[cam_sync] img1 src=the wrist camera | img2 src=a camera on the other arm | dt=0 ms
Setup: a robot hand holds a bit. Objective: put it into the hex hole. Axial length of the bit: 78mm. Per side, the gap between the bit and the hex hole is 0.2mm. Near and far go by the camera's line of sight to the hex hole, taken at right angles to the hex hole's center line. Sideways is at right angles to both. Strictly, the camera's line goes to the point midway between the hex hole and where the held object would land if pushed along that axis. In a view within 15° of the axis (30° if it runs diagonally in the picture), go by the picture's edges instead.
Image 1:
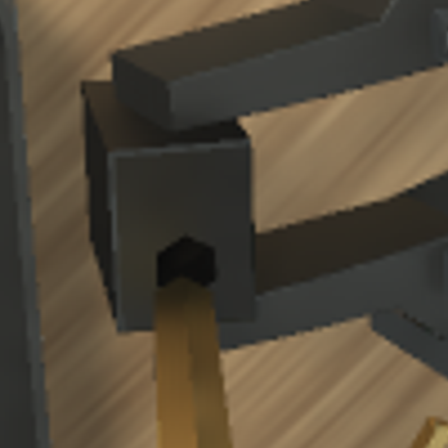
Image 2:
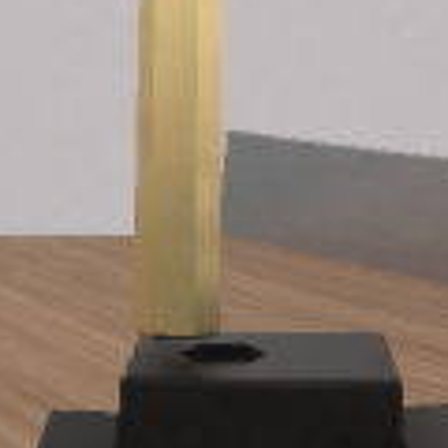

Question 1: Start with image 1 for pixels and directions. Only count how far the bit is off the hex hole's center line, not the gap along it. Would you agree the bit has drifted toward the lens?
No
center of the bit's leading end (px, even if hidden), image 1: [182, 304]
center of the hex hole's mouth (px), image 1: [186, 267]
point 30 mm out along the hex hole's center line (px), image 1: [231, 364]
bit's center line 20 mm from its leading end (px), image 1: [188, 373]
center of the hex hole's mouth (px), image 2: [222, 353]
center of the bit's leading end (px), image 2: [176, 335]
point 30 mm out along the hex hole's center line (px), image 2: [227, 53]
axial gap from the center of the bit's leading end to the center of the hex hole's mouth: 2 mm
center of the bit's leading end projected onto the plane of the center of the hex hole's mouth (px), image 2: [175, 349]
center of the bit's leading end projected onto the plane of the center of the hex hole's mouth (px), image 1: [180, 300]

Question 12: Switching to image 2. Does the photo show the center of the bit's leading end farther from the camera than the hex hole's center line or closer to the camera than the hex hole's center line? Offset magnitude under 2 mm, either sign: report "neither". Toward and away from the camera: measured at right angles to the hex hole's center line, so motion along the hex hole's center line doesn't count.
neither

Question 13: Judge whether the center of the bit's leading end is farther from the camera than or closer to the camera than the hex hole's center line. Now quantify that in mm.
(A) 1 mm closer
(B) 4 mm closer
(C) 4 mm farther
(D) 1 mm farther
D
